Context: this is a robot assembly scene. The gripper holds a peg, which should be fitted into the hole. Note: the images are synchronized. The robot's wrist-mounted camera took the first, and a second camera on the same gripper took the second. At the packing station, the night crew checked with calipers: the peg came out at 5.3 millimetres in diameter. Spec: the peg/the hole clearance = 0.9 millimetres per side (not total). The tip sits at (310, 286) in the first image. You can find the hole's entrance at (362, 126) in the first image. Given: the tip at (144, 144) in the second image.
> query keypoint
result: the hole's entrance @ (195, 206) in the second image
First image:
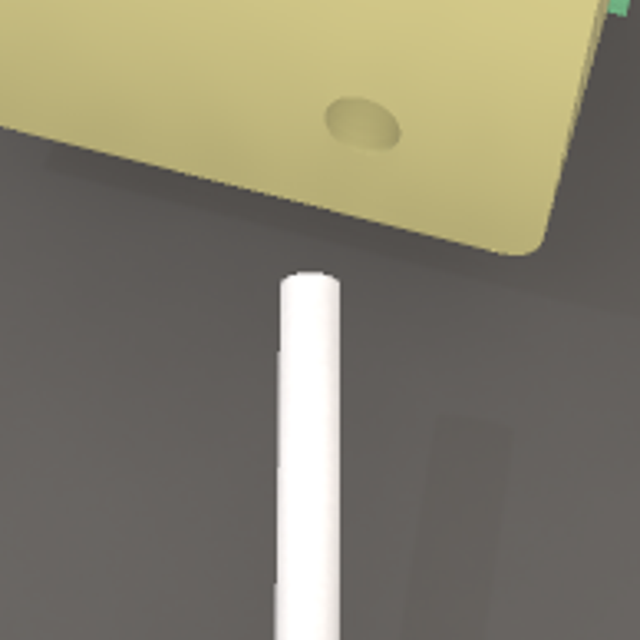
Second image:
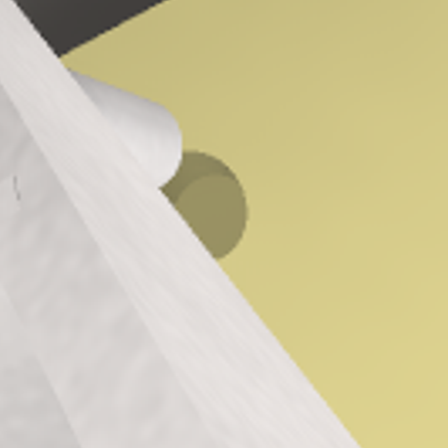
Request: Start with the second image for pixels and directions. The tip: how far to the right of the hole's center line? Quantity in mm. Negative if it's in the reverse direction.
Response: -1
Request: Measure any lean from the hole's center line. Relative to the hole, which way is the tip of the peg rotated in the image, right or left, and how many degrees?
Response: Right, 18 degrees
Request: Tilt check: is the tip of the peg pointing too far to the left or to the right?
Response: right
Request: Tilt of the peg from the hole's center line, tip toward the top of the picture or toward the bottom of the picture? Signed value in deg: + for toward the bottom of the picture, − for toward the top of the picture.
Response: 3
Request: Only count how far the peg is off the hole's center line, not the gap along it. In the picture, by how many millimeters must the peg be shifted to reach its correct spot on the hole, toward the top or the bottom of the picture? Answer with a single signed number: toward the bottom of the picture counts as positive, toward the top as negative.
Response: +2 mm
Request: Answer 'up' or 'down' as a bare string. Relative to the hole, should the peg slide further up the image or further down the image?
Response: down
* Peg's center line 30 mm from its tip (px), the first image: (307, 617)
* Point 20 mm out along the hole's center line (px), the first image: (301, 301)
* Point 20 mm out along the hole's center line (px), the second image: (154, 173)
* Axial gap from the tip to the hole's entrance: 17 mm
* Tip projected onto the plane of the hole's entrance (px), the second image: (180, 174)
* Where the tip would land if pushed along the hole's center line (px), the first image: (360, 142)
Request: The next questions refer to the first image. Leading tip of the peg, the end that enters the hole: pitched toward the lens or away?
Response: Toward the lens
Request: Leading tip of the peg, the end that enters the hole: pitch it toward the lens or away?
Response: Away
